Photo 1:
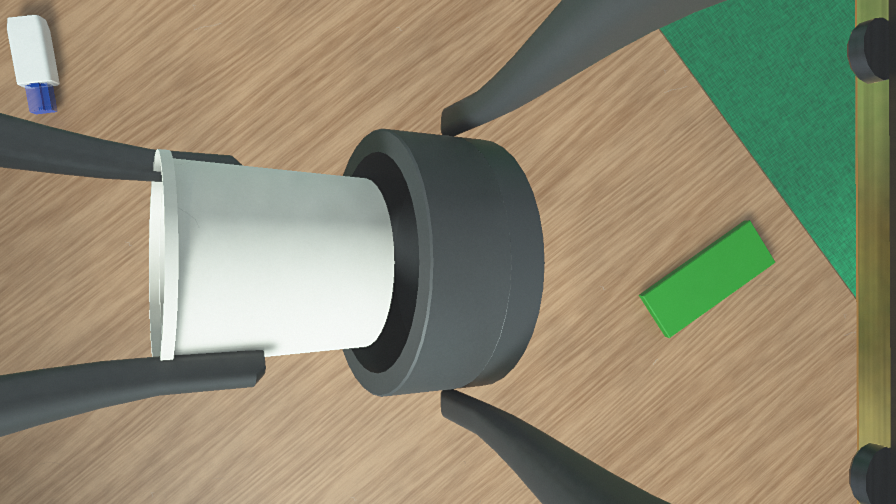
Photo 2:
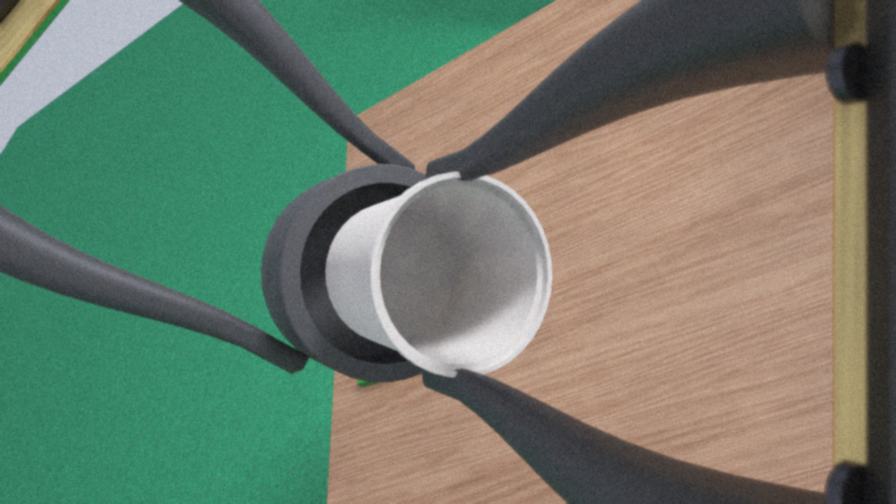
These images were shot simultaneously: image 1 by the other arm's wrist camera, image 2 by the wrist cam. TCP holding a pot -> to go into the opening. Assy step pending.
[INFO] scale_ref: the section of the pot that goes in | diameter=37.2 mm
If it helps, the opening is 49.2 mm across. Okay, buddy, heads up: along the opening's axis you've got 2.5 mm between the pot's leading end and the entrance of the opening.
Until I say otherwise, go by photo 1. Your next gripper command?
It's lined up and straight, so push it straight in.
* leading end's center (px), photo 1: (360, 262)
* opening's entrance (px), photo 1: (371, 262)
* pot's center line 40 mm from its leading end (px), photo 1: (164, 262)
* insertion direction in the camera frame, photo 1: [0.88, 0.00, 0.48]
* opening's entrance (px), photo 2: (390, 273)
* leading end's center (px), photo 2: (393, 273)
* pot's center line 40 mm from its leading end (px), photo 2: (464, 274)
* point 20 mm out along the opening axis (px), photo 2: (420, 273)
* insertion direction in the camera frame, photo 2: [-0.45, 0.02, 0.89]
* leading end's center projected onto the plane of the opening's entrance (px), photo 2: (390, 273)
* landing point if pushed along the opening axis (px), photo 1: (371, 262)
